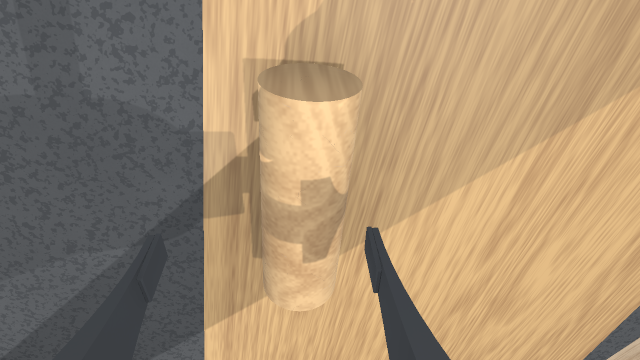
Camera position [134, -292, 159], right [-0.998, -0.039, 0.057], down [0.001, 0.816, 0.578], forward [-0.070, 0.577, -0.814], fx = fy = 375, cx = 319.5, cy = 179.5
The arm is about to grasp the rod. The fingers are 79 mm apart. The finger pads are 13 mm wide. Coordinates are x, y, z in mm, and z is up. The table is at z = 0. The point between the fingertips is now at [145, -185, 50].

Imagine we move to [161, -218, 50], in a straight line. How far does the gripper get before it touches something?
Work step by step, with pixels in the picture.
Path of the gripper's tip: [266, 241] to [213, 172]
Height above the table: 50 mm to 50 mm
Nothing is in the way.
Answer: All the way
